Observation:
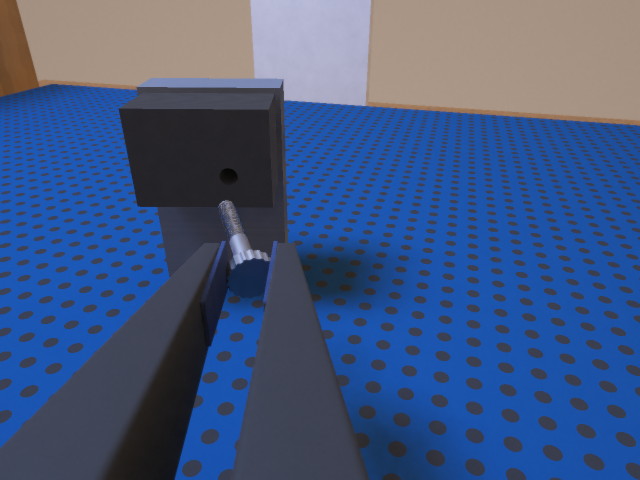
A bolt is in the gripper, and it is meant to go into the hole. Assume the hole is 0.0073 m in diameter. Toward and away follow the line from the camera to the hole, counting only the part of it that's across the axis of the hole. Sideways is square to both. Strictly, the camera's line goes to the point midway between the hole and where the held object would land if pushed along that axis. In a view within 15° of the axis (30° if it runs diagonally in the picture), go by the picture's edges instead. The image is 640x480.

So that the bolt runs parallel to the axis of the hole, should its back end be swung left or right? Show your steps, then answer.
Tip at (226, 207)
30 mm back along its center line: (243, 256)
If it were straight, that would be at (208, 250)
The difference has a component of 34.7 px right
At about 3.4 px/mm, that's 34.7 / 3.4 = 10.2 mm
Its back end leans asin(10.2 / 30) = 20° that way, so its tip points left
So: left
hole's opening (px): (228, 176)
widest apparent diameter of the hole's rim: 19 px
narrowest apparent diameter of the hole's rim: 17 px
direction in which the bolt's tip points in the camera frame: [-0.33, -0.54, 0.77]
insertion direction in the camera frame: [0.00, -0.48, 0.88]
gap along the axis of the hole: 28.1 mm
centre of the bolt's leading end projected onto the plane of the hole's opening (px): (238, 177)
